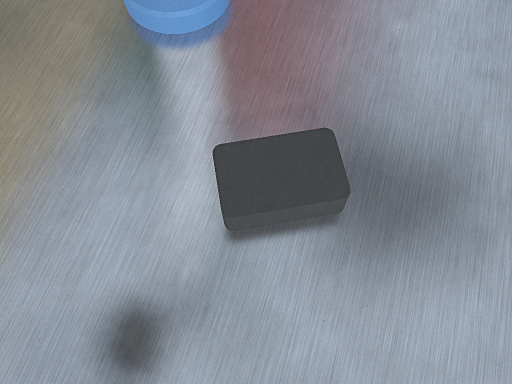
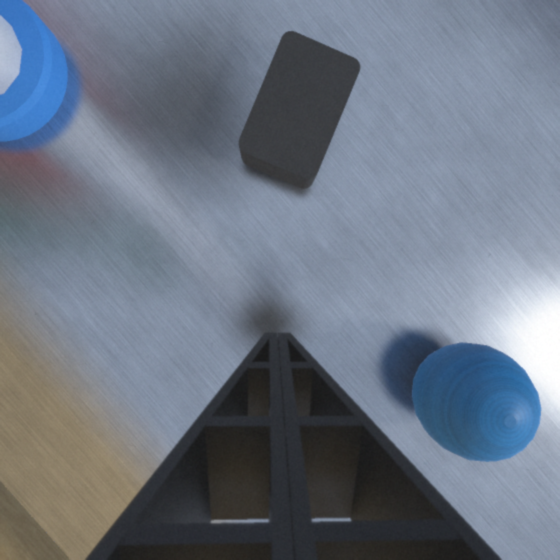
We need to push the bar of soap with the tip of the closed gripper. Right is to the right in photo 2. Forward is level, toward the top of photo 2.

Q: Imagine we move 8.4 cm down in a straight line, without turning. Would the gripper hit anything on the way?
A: No
